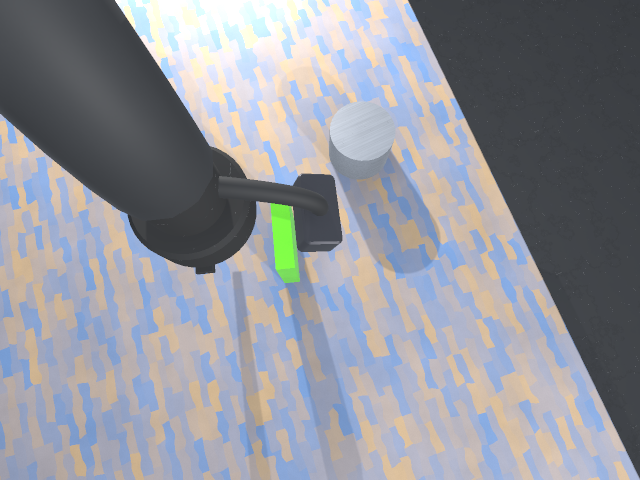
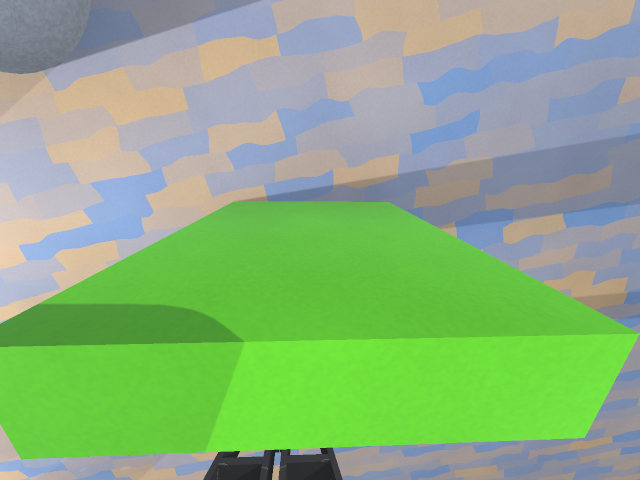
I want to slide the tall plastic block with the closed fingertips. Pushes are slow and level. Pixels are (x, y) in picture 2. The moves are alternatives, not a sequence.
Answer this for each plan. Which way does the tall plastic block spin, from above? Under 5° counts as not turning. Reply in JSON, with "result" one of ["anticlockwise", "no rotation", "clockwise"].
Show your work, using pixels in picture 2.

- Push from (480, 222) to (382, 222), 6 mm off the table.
Center of mass: (312, 254)
The line of the push goes through the center of mass.
That leaves almost no lever to turn it.
Answer: {"result": "no rotation"}

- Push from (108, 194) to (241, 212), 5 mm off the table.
Center of mass: (312, 254)
The line of the push goes through the center of mass.
That leaves almost no lever to turn it.
Answer: {"result": "no rotation"}
